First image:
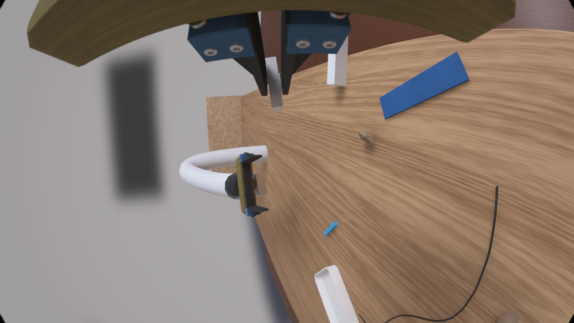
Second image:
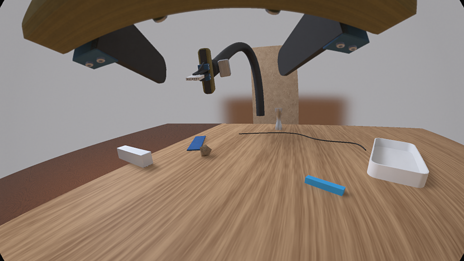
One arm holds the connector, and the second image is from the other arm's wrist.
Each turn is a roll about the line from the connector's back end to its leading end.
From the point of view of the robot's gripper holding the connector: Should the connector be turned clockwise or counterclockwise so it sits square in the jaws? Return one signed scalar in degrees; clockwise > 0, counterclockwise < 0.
5
